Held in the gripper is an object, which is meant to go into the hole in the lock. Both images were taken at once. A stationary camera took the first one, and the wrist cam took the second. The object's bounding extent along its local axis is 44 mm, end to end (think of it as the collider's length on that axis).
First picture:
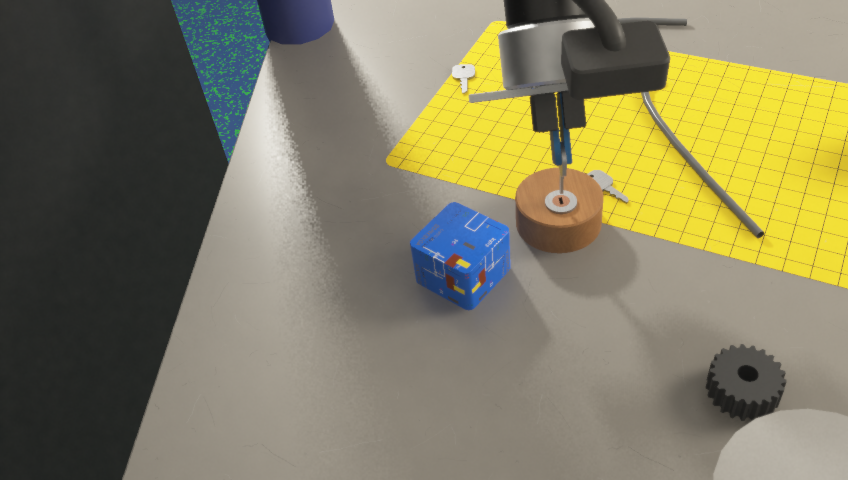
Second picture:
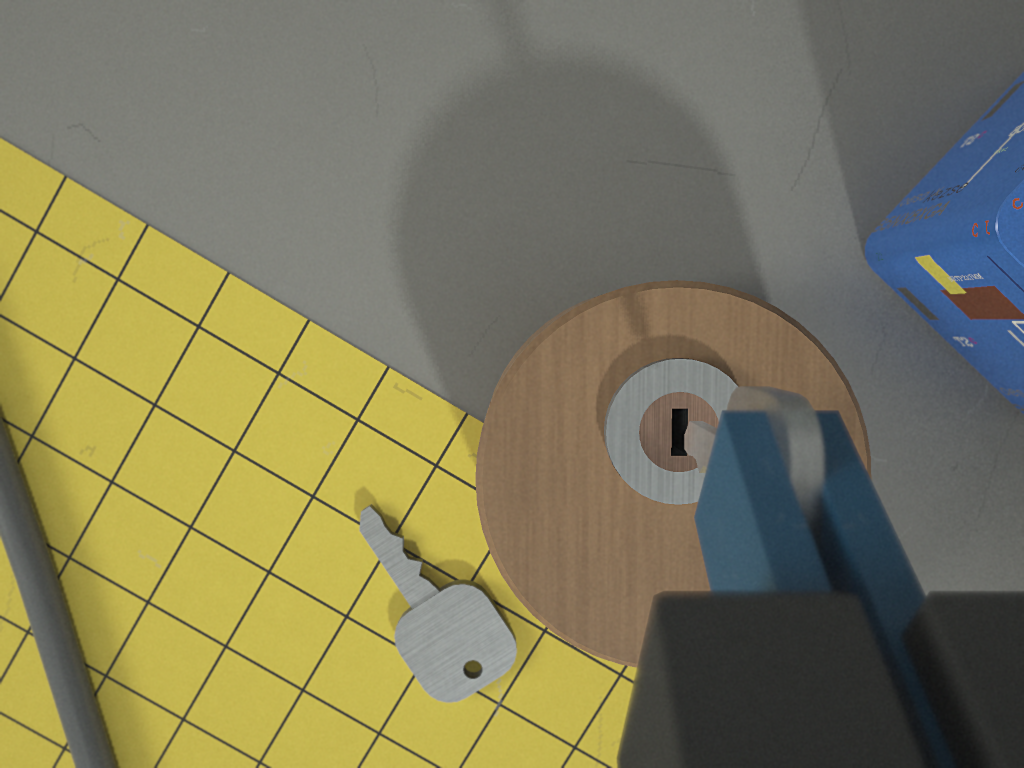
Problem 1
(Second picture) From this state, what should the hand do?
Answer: It's lined up and straight, so push it straight in.
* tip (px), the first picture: [561, 193]
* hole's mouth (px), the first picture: [561, 200]
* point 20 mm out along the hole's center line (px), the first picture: [561, 180]
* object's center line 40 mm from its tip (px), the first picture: [562, 151]
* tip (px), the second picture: [690, 441]
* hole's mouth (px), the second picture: [679, 432]
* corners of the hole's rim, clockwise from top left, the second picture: [671, 408], [688, 408], [687, 455], [671, 455]
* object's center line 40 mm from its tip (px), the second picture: [790, 507]
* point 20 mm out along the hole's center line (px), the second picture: [712, 454]
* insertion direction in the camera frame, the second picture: [0.00, -0.08, 1.00]
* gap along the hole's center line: 8 mm
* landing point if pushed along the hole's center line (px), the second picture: [679, 434]
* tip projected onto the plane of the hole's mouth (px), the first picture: [560, 200]
